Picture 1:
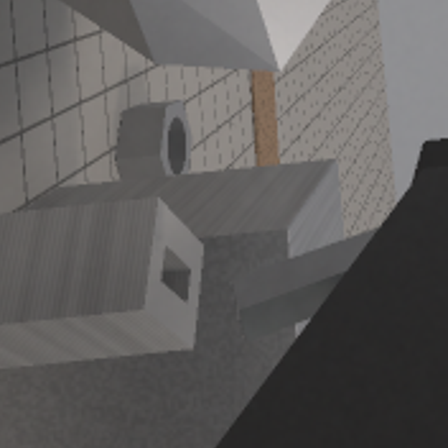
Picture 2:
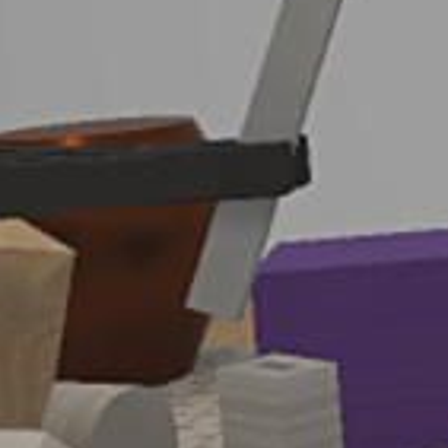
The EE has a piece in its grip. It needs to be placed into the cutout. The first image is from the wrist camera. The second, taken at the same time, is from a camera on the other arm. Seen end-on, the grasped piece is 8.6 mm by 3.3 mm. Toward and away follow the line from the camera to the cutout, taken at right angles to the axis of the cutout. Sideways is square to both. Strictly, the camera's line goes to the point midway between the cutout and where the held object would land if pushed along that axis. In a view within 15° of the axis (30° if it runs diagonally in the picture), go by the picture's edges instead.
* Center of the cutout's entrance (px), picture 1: (176, 274)
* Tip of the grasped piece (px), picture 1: (236, 310)
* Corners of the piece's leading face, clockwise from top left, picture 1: (229, 280), (237, 310), (245, 343), (235, 310)
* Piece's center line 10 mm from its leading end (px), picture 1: (332, 275)
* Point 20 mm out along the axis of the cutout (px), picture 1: (356, 256)
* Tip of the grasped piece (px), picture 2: (213, 314)
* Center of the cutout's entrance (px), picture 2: (275, 365)
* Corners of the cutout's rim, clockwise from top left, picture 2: (249, 365), (268, 360), (302, 365), (282, 370)
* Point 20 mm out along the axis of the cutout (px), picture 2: (265, 243)
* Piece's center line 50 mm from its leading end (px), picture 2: (307, 18)
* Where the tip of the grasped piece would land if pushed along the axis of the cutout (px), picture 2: (218, 369)
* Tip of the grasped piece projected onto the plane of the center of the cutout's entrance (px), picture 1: (147, 319)
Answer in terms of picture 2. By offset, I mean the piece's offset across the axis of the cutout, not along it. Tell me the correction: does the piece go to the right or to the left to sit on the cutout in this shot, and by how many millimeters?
To the right, 9 millimeters
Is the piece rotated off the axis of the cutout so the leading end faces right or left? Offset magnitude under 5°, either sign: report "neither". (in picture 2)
Left
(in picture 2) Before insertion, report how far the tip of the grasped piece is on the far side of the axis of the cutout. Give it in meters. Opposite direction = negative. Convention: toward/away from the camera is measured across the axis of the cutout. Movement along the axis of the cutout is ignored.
+0.002
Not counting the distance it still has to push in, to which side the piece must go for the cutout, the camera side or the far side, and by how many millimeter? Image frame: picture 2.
To the camera side, 2 mm.
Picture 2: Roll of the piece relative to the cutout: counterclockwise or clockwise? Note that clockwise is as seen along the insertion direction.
Counterclockwise
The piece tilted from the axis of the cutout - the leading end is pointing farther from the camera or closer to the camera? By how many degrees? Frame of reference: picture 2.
0°
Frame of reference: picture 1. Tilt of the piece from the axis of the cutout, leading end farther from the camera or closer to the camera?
Closer
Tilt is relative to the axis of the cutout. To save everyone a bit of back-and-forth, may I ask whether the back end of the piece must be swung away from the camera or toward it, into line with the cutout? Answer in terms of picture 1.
Toward
